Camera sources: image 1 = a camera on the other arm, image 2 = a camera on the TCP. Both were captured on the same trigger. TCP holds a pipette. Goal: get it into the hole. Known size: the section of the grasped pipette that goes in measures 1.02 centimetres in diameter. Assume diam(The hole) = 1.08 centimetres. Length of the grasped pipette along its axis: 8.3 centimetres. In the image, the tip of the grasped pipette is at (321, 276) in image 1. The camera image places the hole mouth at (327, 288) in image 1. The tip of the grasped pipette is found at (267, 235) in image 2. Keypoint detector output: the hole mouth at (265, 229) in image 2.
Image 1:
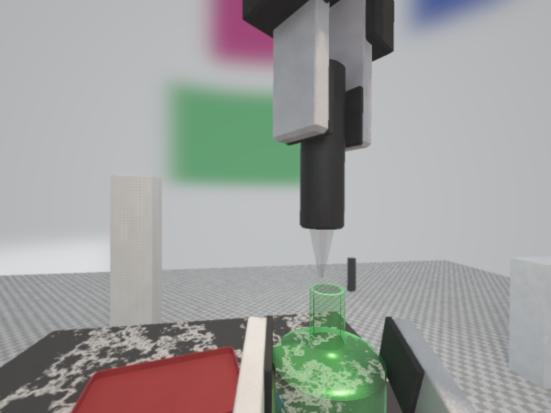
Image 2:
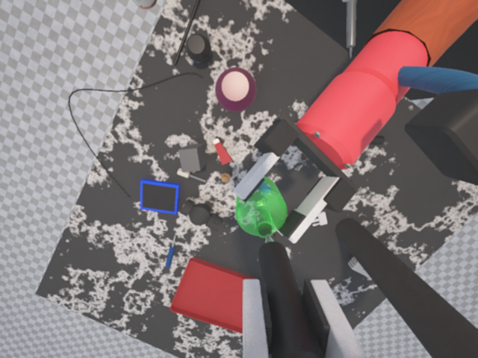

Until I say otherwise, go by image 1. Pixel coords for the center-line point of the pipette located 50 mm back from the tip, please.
(322, 152)
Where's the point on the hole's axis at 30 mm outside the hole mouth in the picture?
(327, 214)
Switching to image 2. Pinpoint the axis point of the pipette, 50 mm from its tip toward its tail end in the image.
(281, 292)
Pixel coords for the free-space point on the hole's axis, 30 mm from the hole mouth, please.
(270, 256)
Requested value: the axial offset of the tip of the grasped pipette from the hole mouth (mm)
5 mm
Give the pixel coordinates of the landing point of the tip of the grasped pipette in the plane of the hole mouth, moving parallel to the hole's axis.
(267, 231)
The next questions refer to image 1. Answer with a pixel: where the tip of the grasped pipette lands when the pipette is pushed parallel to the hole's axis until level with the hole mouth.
(321, 288)
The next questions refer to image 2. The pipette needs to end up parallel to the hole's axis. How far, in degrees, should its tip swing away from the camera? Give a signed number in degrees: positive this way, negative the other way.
0
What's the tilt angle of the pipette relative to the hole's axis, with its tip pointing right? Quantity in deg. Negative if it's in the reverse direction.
0
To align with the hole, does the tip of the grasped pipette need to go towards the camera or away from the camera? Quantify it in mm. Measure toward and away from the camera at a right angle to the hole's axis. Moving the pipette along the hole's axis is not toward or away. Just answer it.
Towards, 2 mm
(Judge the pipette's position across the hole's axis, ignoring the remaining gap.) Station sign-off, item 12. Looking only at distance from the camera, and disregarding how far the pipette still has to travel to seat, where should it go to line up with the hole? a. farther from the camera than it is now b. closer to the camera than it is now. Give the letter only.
b
